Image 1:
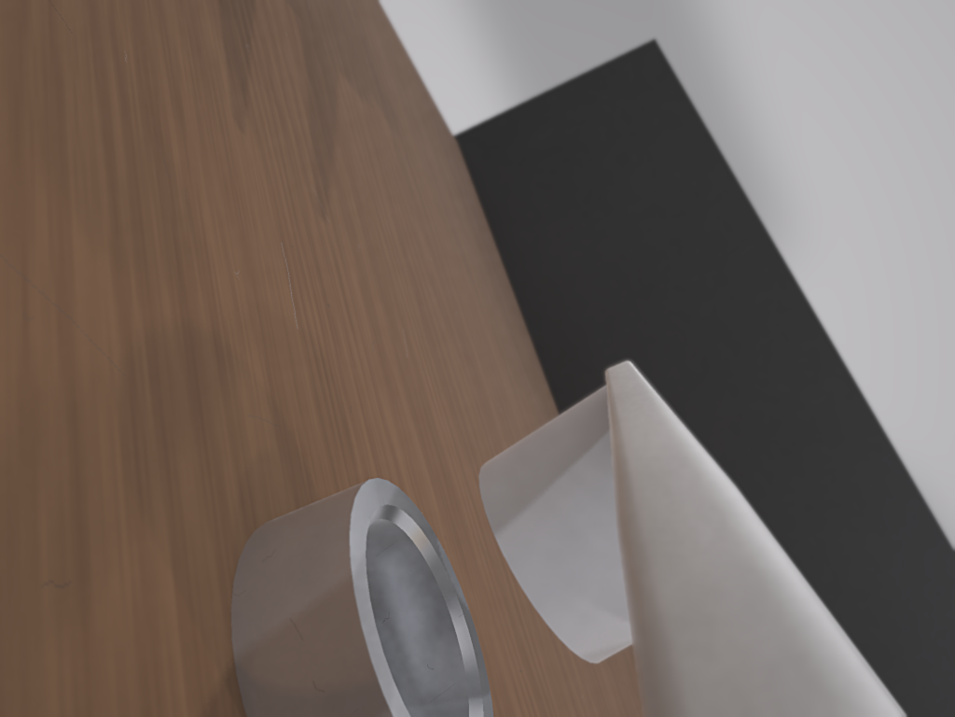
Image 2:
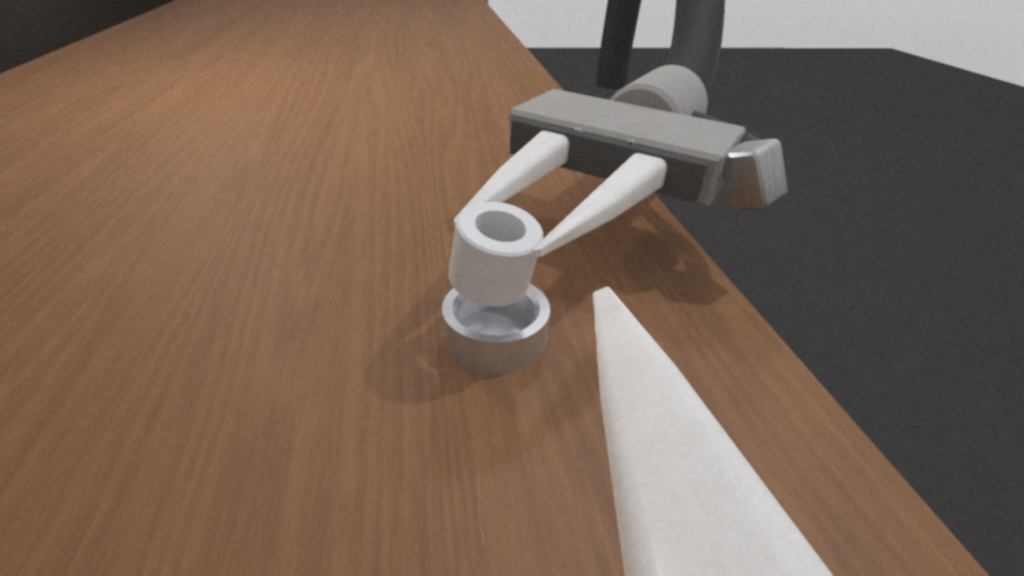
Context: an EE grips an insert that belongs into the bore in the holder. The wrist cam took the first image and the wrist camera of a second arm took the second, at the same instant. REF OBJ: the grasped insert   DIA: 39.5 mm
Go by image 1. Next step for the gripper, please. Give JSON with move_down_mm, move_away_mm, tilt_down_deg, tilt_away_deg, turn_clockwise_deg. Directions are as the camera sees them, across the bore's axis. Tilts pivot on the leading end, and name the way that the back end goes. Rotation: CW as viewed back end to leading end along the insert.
{"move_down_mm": 4.4, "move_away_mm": -5.8, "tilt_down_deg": 9, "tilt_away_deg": 6, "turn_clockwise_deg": 0}
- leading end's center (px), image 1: x=544, y=557
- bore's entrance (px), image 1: x=428, y=628
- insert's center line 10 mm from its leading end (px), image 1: x=590, y=529
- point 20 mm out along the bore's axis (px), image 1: x=533, y=588
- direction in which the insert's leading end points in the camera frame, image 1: [-0.81, 0.55, 0.21]
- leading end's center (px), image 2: x=489, y=277
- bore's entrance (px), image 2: x=496, y=306
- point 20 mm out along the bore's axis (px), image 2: x=496, y=274
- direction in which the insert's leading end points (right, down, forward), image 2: [-0.20, 0.73, 0.66]
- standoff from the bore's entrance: 22.5 mm
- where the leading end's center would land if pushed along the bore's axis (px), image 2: x=488, y=313
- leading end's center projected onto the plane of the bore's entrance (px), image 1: x=430, y=600
